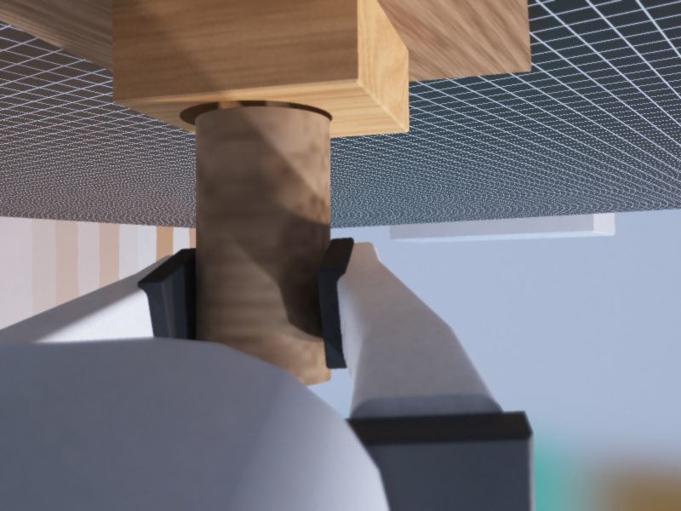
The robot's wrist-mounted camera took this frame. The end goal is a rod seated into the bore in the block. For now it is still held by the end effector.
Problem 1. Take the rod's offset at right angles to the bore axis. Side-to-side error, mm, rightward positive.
2 mm
